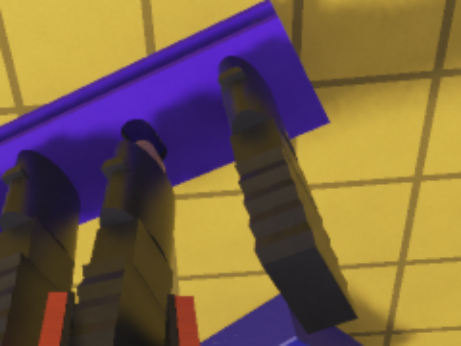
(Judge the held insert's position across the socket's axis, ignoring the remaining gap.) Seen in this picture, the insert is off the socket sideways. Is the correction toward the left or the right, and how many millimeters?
Toward the left, 1 mm
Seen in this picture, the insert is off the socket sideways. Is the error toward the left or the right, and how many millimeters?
Toward the right, 1 mm
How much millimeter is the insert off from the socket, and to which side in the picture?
1 mm to the right
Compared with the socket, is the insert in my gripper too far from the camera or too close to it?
It's too far from the camera.
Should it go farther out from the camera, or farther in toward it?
Farther in toward the camera, 4 mm.
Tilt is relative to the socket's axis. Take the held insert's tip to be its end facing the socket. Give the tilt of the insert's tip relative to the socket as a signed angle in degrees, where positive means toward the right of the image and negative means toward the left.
+7°
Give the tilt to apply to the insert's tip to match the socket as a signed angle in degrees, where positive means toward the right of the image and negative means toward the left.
-7°
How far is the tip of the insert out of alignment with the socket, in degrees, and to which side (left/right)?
7 degrees, right
